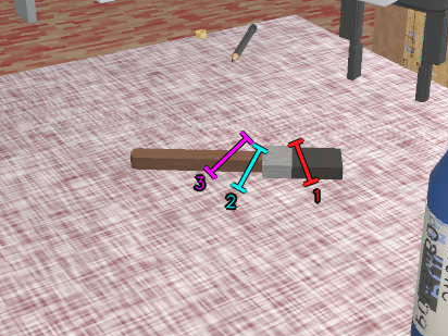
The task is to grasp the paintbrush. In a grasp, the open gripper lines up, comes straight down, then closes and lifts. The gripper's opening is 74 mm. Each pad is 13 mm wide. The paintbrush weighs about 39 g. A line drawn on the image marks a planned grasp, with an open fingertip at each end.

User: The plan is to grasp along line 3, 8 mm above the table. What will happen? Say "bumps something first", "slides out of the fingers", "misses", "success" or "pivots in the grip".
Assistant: success
